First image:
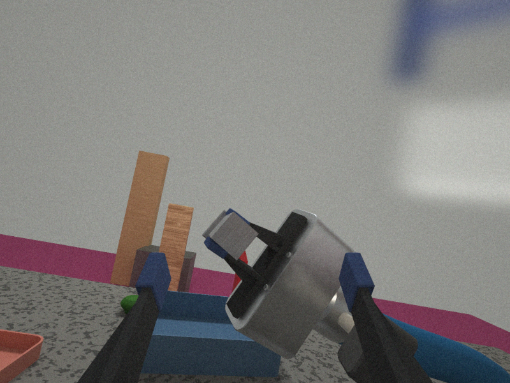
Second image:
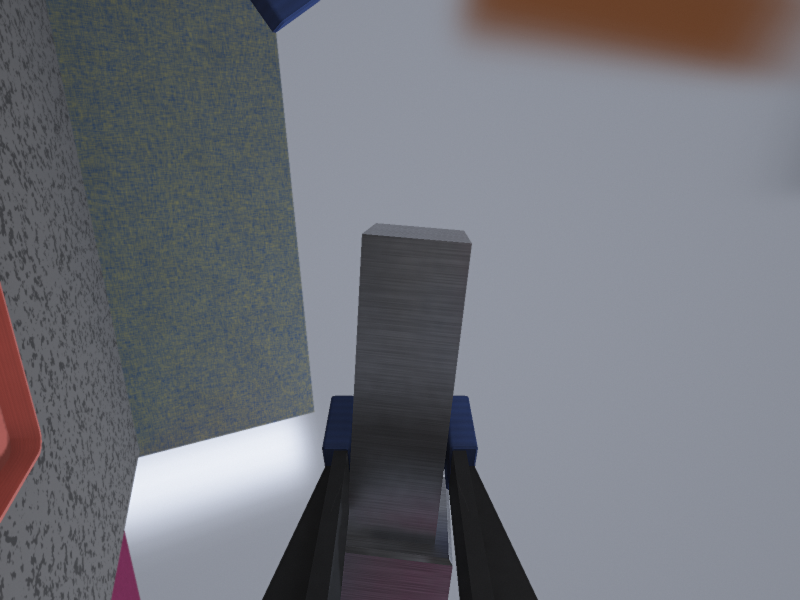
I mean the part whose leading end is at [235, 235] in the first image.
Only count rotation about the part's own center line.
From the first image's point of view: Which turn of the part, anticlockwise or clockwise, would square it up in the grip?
anticlockwise

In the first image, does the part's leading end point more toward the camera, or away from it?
toward

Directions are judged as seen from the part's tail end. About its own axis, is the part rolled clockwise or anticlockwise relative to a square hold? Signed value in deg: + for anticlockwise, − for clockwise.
+4
